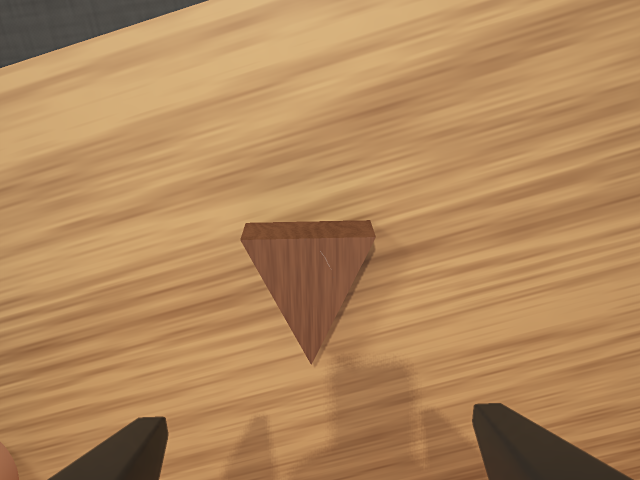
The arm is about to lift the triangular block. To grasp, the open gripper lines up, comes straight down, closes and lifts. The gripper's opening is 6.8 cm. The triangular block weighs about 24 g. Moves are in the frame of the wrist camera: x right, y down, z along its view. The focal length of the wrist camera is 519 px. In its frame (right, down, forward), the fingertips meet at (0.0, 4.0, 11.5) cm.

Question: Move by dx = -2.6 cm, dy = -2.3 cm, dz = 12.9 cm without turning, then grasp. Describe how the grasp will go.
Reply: A finger hits the triangular block on the way in.
